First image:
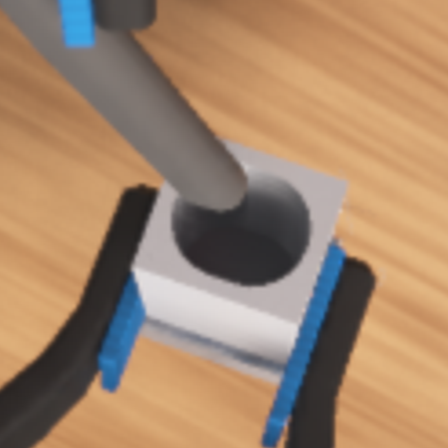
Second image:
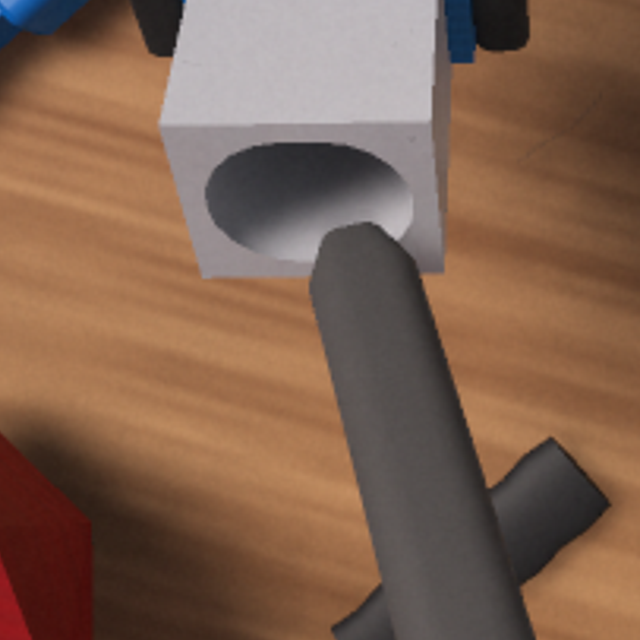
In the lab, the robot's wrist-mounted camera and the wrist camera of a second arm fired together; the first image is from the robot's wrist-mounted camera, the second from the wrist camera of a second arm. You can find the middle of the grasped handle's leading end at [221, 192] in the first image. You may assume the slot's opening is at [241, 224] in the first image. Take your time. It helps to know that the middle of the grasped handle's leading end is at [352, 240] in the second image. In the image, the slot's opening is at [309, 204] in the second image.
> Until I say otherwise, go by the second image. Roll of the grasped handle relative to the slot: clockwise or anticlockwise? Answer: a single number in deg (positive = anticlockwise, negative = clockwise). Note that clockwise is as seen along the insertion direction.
-1

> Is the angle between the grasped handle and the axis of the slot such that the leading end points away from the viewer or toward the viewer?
away

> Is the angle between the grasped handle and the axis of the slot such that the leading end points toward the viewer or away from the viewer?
away

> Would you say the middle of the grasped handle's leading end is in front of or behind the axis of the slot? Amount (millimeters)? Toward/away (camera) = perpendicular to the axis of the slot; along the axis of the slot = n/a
2 mm behind

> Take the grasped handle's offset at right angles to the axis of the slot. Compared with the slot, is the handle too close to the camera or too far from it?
Too far

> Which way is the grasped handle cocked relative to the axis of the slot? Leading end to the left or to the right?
left
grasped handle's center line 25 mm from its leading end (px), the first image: [153, 117]
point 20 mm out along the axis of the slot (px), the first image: [242, 182]
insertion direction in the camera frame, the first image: [0.04, 0.14, 0.99]
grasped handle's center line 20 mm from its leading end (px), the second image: [412, 450]
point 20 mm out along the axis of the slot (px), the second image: [283, 425]
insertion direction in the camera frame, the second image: [-0.01, -0.76, 0.65]
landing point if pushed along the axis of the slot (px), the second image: [354, 223]
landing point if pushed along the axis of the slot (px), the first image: [221, 195]

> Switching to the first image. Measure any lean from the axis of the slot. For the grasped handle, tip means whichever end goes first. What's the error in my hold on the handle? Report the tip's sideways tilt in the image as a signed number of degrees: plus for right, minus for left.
15°
